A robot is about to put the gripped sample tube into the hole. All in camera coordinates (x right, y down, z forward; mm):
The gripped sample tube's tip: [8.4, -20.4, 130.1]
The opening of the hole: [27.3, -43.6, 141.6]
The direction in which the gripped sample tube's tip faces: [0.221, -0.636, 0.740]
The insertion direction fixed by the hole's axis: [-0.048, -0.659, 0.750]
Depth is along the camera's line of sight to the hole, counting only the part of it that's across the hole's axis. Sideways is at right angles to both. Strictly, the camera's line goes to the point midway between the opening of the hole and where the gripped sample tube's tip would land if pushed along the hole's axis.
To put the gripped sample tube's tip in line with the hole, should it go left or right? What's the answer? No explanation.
right
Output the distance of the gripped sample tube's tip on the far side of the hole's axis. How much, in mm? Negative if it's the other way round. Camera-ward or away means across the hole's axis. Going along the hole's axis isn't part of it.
2
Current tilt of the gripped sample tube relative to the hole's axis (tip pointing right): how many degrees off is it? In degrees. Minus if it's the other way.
14
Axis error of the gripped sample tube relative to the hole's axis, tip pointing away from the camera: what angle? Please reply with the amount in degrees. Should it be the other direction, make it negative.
6
